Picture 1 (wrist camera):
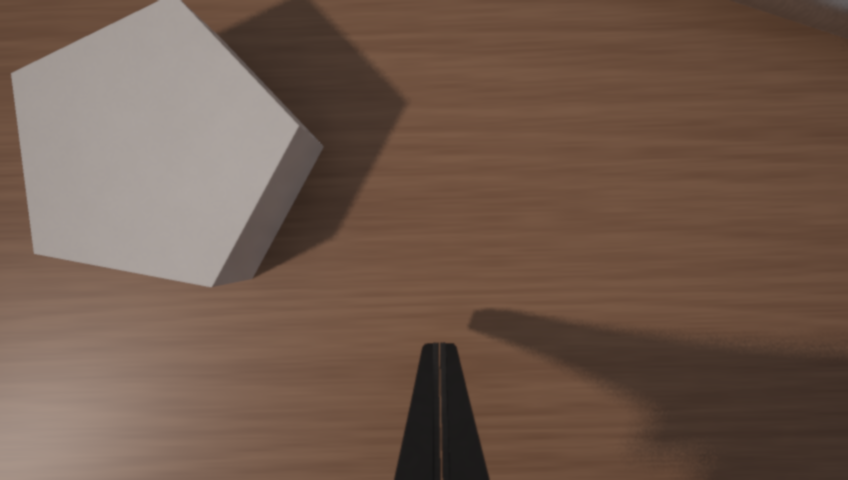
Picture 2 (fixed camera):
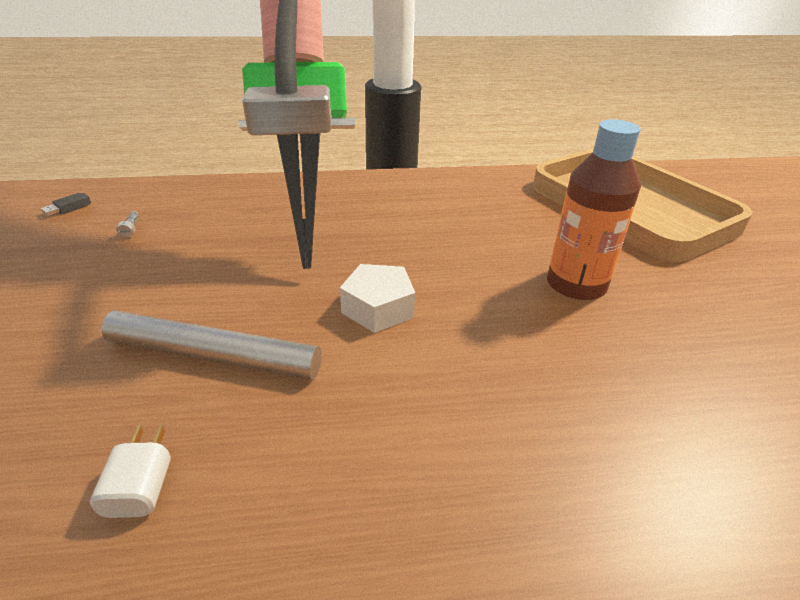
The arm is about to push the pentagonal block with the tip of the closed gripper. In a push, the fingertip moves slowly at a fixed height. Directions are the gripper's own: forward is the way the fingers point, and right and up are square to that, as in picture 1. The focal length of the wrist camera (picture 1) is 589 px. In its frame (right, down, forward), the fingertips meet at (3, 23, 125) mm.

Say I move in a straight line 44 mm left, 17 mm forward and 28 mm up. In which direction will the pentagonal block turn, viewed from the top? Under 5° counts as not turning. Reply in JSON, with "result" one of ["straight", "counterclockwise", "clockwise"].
{"result": "straight"}

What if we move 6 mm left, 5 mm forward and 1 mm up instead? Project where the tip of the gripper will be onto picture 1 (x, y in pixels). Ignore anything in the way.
(413, 330)
